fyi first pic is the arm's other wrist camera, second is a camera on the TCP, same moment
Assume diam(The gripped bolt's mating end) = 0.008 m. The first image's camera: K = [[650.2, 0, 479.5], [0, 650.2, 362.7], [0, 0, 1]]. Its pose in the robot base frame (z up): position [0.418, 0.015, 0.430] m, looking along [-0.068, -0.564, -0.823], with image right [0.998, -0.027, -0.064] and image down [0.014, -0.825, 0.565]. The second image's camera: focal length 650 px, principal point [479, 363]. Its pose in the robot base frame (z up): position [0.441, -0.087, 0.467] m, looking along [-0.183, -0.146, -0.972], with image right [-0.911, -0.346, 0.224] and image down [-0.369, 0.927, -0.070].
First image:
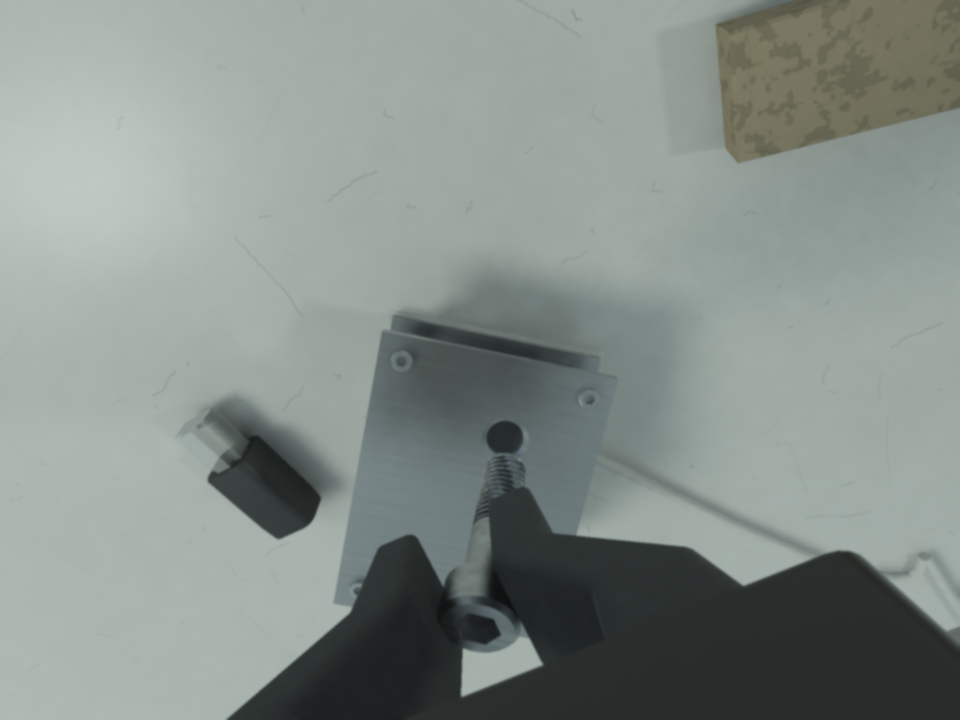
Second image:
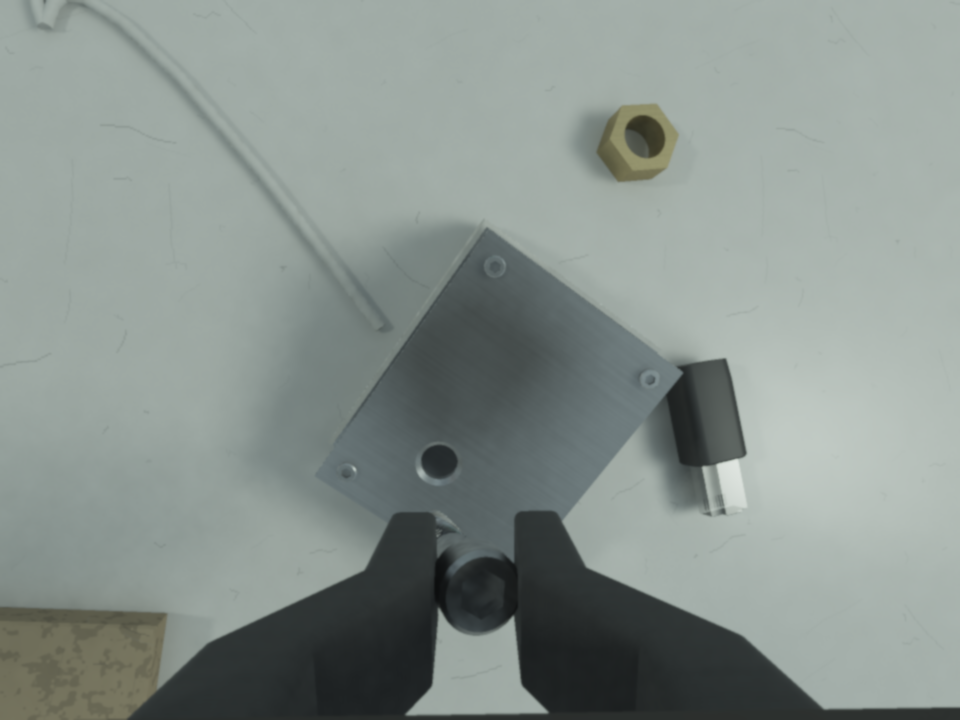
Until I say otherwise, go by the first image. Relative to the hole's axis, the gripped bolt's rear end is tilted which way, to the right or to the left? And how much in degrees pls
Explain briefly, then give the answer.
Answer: Leading end at [505, 468]
30 mm back along its center line: [482, 598]
If it were straight, that would be at [516, 549]
The difference has a component of 40.2 px to the left
At about 6.75 px/mm, that's 40.2 / 6.75 = 6.0 mm
Its rear end leans asin(6.0 / 30) = 12° that way, so its leading end points to the right
Answer: 12° left
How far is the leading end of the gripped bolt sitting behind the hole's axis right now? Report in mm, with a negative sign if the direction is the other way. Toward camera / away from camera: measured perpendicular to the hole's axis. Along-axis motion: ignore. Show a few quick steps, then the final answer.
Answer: The first image: leading end at [505, 468], hole at [505, 440]
The second image: leading end at [431, 529], hole at [439, 463]
Let g be the gap along the axis, d the offset away from the first image's camera, and s the offset to the right in the first image
s ≈ -0.7 mm
In the first image it looks 5.3 mm out along the axis: 0.35 g + 0.94 d + 0.01 s = 5.3
In the second image it looks 12.7 mm out along the axis: 0.38 g - 0.91 d - 0.14 s = 12.7
Solving: g = 24.7 mm, d = -3.5 mm
Answer: -3.5
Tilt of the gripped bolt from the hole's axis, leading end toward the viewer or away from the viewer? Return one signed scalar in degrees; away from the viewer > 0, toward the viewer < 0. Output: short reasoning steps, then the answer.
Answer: Leading end at [505, 468]
30 mm back along its center line: [482, 598]
If it were straight, that would be at [516, 549]
The difference has a component of 50.7 px away from the viewer
At about 6.06 px/mm, that's 50.7 / 6.06 = 8.4 mm
Its rear end leans asin(8.4 / 30) = 16° that way, so its leading end points toward the viewer
Answer: -16
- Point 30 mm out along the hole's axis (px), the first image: [513, 497]
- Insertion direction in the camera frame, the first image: [-0.01, -0.23, 0.97]
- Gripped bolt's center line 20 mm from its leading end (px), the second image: [456, 561]
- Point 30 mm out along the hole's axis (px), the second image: [430, 526]
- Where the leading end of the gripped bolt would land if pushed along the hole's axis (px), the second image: [437, 478]
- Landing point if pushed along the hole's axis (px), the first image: [500, 426]
